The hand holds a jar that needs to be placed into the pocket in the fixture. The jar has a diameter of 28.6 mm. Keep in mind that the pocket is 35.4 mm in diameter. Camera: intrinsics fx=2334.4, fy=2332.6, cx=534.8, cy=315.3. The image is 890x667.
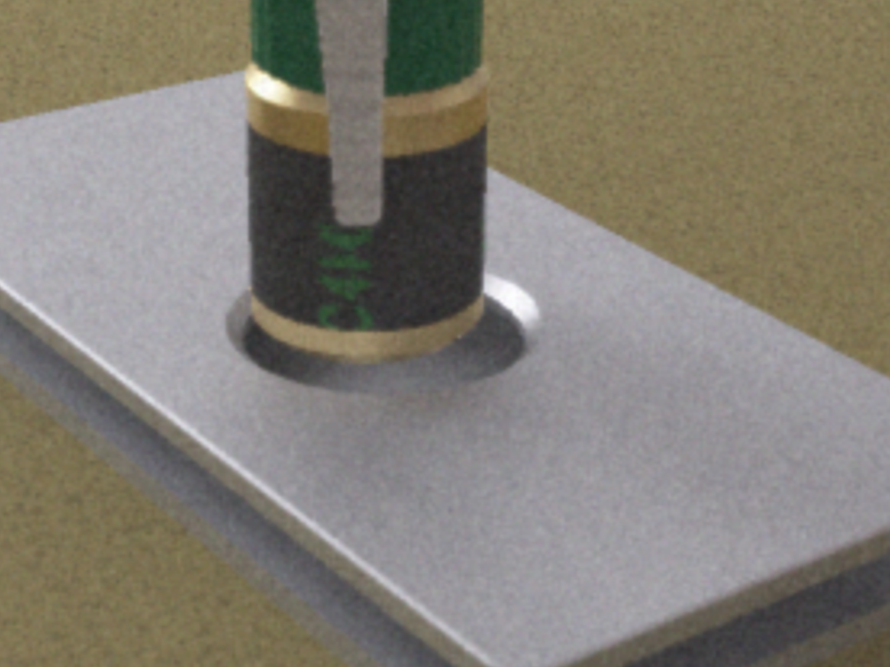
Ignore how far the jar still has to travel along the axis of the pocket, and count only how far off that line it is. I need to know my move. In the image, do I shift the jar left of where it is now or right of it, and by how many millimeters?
Right of it, 2.1 mm
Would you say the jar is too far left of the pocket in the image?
Yes
